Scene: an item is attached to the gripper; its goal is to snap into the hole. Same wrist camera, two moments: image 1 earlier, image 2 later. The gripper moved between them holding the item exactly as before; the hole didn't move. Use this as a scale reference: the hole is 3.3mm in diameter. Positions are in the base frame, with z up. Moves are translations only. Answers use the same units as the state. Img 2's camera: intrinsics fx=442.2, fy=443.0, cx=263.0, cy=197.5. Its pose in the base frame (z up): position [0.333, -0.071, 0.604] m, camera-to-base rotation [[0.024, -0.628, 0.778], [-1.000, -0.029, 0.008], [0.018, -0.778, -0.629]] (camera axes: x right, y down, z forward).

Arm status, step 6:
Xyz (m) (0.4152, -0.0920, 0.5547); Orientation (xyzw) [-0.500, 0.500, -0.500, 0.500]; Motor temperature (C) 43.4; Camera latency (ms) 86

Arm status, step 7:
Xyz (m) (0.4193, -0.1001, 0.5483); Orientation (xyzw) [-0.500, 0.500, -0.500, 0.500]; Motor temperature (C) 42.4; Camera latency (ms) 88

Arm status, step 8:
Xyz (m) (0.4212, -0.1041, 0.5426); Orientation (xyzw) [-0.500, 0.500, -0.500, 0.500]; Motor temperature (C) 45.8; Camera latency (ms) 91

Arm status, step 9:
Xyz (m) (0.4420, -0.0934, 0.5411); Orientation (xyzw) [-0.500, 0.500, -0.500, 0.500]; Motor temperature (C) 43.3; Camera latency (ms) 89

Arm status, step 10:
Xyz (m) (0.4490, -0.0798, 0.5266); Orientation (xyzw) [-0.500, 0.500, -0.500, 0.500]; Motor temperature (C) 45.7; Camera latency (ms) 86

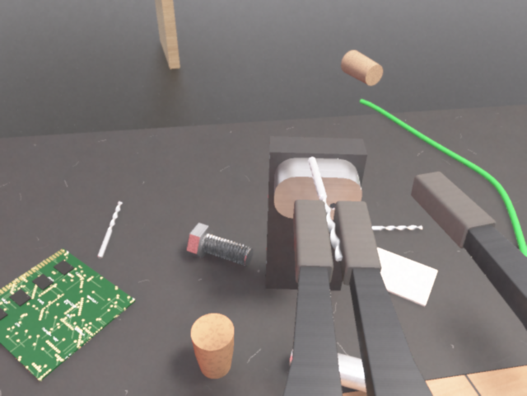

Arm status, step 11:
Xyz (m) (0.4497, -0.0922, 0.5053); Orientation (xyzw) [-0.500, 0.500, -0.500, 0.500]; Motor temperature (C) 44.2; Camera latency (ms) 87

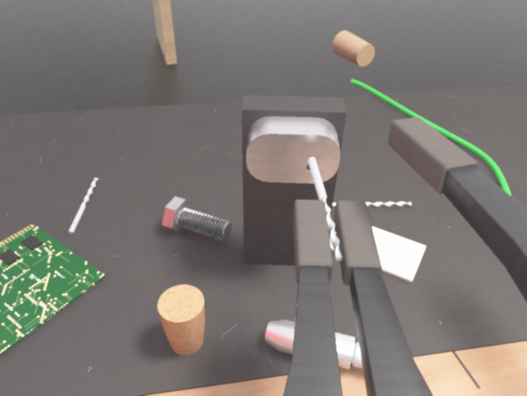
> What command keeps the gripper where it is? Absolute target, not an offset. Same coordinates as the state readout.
(0.4497, -0.0922, 0.5053)
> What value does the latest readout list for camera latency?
87 ms
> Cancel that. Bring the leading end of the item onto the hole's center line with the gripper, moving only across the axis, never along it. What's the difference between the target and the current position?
(0.0000, -0.0005, -0.0089)
